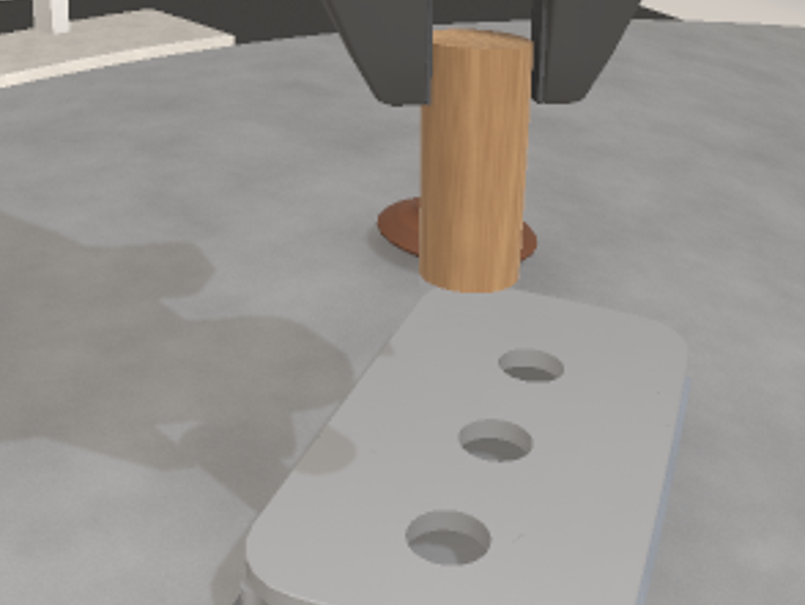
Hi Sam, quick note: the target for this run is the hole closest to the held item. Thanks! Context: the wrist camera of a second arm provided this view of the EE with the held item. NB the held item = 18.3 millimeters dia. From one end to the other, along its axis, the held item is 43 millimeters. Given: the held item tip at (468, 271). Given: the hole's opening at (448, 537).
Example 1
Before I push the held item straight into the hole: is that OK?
Yes. It's lined up and straight, so push it straight in.
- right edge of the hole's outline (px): (491, 540)
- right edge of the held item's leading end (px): (518, 275)
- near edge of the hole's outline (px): (445, 565)
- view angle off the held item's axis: 66 degrees
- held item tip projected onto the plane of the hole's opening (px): (449, 537)
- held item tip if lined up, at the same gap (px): (467, 271)
